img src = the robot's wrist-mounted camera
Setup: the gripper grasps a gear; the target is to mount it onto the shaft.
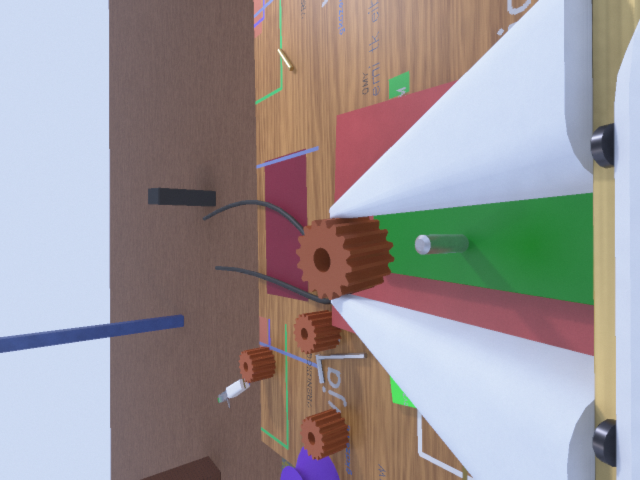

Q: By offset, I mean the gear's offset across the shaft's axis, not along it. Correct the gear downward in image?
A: No
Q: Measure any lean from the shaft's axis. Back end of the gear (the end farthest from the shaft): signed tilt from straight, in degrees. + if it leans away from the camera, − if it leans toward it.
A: -5°
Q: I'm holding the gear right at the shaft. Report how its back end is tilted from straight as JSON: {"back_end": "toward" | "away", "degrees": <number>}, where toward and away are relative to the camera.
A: {"back_end": "toward", "degrees": 5}
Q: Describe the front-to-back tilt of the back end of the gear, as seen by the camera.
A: Leaning toward the camera
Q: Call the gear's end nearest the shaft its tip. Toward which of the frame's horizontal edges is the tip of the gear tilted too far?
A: Toward the top edge
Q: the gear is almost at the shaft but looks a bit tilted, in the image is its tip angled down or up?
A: its tip is angled up.
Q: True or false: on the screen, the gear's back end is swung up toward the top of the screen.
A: False
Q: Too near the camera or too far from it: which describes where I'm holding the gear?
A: Too far from it.
